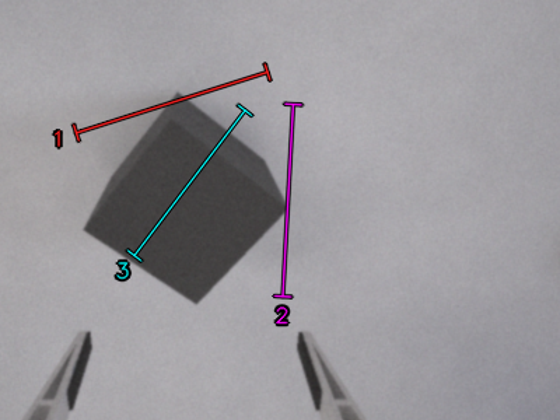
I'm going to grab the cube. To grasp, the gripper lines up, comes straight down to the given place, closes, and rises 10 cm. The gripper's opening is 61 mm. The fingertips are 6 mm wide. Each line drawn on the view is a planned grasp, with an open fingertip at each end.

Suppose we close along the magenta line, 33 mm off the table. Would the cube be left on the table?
Yes
